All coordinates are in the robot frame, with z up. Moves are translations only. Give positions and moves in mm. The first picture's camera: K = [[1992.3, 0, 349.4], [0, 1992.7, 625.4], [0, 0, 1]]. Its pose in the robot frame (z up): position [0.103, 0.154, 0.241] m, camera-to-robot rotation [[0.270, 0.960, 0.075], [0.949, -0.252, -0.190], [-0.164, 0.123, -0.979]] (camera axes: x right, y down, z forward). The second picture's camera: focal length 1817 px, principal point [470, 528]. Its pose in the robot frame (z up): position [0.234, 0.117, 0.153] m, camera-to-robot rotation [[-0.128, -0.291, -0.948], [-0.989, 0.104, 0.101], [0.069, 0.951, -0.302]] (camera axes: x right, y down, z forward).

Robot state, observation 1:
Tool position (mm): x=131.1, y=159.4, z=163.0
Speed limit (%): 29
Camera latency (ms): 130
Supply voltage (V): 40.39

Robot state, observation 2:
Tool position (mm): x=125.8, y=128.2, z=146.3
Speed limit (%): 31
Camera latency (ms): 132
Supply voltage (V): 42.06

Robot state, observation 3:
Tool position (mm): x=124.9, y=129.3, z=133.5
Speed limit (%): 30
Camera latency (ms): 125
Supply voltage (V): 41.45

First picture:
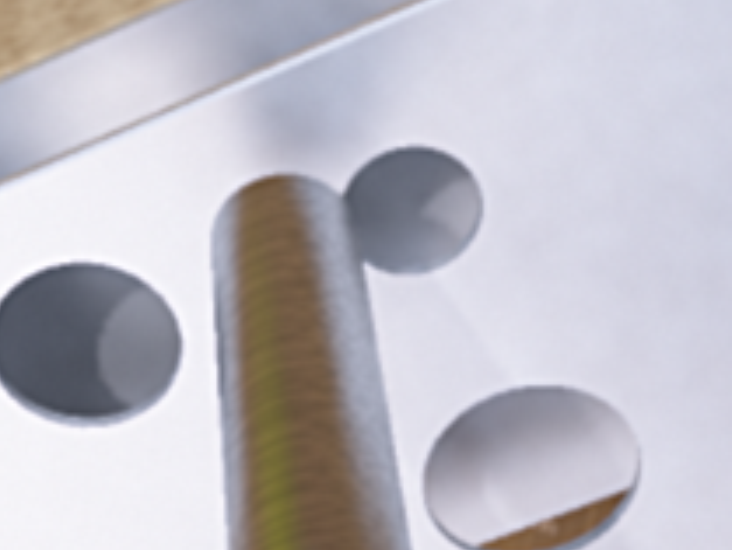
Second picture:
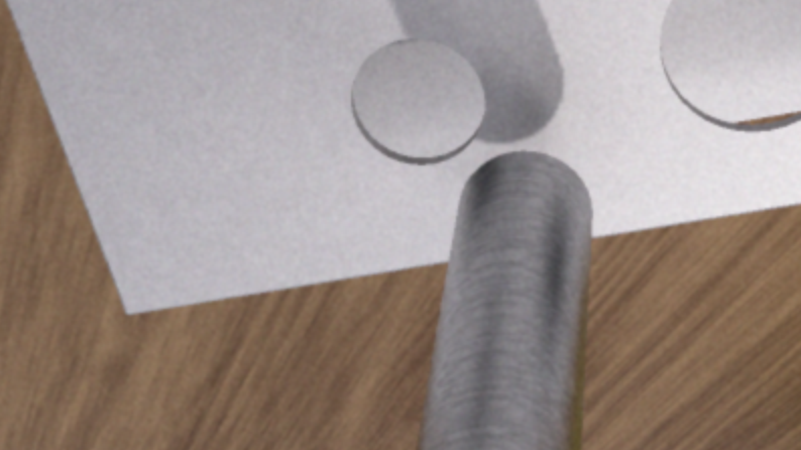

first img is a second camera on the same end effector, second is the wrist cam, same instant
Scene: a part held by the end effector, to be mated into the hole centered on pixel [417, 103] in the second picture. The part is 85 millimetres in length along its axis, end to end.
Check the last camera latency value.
125 ms

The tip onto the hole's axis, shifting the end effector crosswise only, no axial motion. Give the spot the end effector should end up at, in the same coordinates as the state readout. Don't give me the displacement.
x=130.4, y=139.3, z=128.8

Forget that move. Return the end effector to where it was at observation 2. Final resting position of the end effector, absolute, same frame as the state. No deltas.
x=125.8, y=128.2, z=146.3
